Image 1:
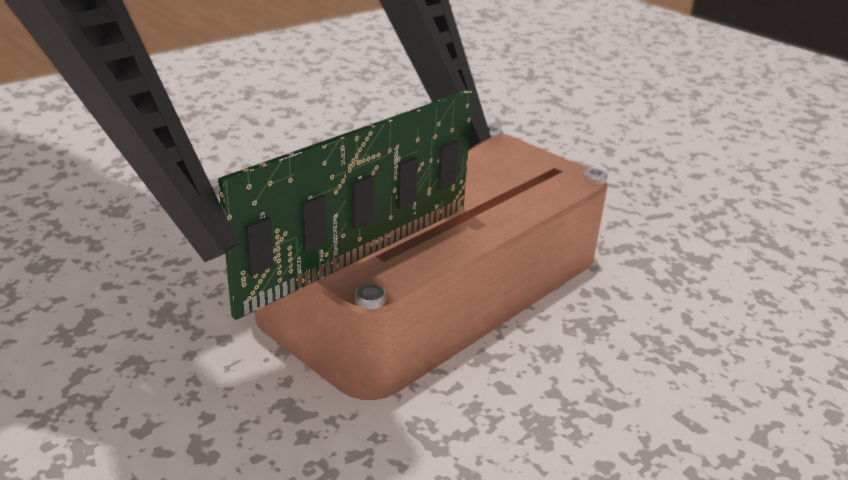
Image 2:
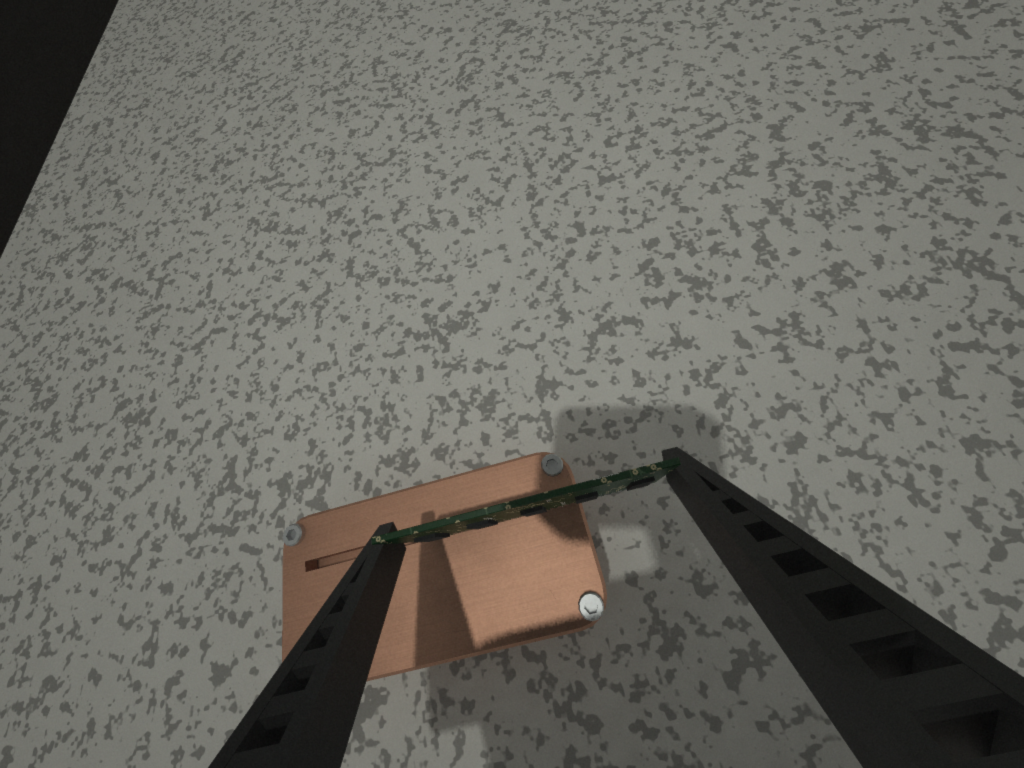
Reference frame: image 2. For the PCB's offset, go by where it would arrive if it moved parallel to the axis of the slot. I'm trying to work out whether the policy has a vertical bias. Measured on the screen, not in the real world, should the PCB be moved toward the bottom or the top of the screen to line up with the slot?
Bottom
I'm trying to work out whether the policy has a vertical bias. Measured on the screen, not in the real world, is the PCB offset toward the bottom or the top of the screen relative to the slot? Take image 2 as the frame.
Top
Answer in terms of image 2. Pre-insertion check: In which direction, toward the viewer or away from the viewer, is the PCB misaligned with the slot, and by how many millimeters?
Toward the viewer, 39.8 mm
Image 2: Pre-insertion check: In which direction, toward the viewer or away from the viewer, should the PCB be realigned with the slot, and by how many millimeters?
Away from the viewer, 39.8 mm
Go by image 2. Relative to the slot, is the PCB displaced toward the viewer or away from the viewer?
Toward the viewer
